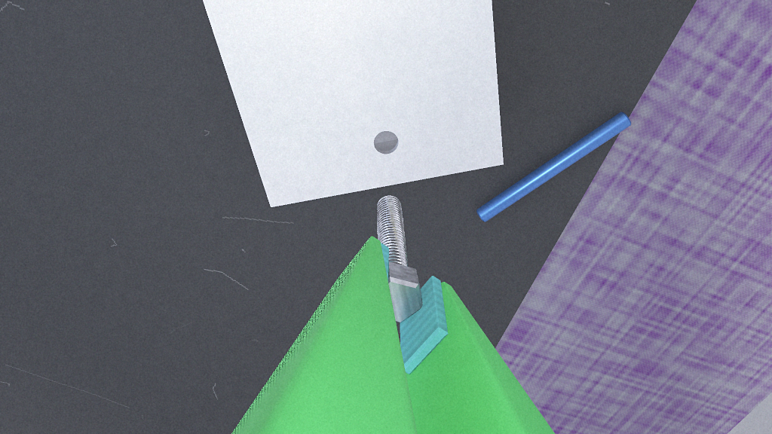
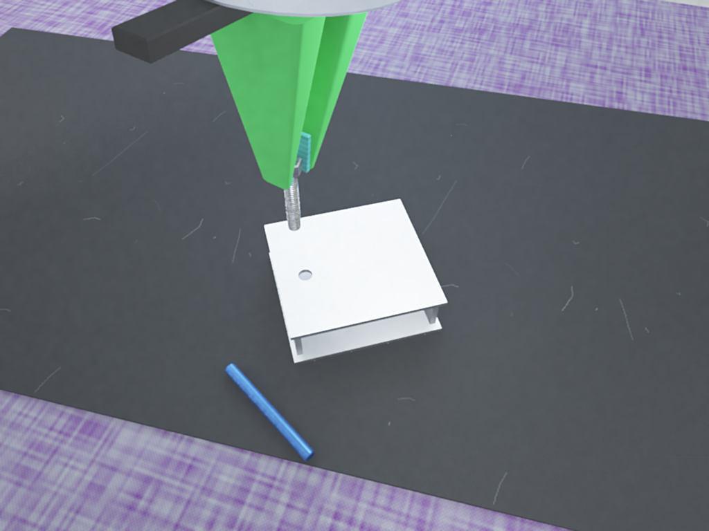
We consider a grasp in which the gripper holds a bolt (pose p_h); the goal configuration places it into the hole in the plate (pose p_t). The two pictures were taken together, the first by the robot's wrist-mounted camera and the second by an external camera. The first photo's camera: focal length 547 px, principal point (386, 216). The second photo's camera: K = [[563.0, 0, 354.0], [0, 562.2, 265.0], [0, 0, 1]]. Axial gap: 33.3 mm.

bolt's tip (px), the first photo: (389, 205)
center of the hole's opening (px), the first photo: (386, 142)
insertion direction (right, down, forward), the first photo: [-0.06, -0.50, 0.86]
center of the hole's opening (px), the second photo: (305, 275)
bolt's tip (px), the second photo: (294, 226)
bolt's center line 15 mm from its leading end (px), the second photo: (292, 201)
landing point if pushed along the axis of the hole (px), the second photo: (300, 273)
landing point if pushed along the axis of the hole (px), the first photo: (381, 150)
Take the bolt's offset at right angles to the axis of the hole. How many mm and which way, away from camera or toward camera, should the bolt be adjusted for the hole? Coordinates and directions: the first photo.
2.3 mm toward the camera.
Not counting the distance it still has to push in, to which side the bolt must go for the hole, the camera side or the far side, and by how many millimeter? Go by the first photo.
To the camera side, 2.3 mm.
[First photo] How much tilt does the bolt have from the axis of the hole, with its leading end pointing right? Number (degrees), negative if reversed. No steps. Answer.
2
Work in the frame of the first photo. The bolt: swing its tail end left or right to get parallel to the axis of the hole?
right
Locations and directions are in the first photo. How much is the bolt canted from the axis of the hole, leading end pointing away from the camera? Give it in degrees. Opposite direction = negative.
1
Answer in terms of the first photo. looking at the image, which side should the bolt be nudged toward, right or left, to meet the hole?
right
